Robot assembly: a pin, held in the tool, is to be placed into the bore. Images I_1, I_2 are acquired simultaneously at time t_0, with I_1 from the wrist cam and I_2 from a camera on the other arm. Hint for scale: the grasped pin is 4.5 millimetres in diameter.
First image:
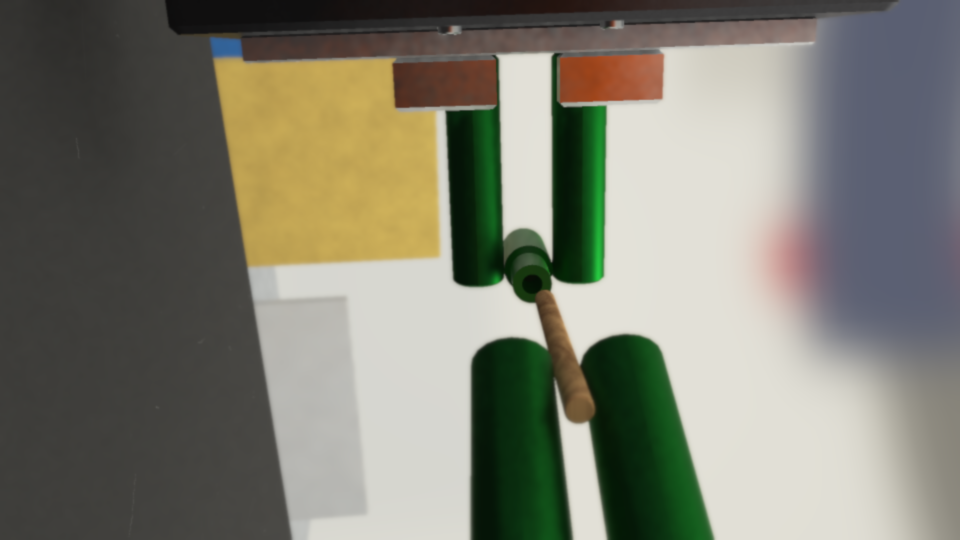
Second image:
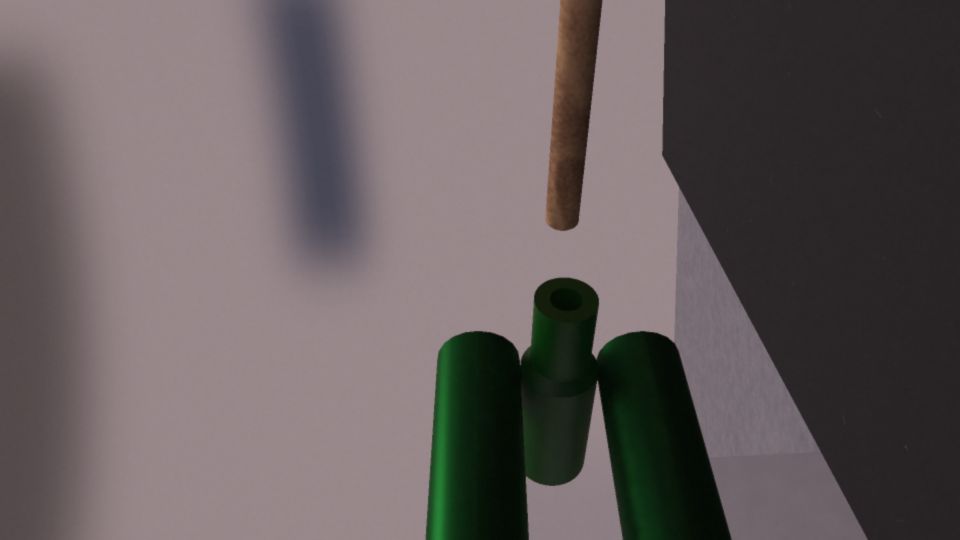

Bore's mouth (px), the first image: (532, 284)
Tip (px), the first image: (544, 299)
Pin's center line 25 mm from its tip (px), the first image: (556, 335)
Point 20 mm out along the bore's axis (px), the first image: (538, 308)
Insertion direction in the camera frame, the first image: [0.00, -0.24, 0.97]
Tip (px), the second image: (561, 221)
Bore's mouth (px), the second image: (566, 299)
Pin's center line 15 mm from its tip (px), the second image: (570, 123)
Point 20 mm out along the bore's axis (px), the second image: (578, 188)
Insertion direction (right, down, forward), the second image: [0.00, 0.74, 0.67]
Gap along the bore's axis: 14.9 mm
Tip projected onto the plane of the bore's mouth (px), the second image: (554, 301)
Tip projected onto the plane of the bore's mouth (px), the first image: (539, 282)

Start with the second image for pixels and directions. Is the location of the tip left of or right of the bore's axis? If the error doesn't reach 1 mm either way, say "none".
Left

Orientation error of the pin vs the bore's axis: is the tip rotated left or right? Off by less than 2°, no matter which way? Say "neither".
neither

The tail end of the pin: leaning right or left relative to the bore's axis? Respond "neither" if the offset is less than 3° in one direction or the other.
neither

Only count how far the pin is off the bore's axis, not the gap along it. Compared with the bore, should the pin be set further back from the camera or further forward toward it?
Further back

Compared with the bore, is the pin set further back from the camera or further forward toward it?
Further forward
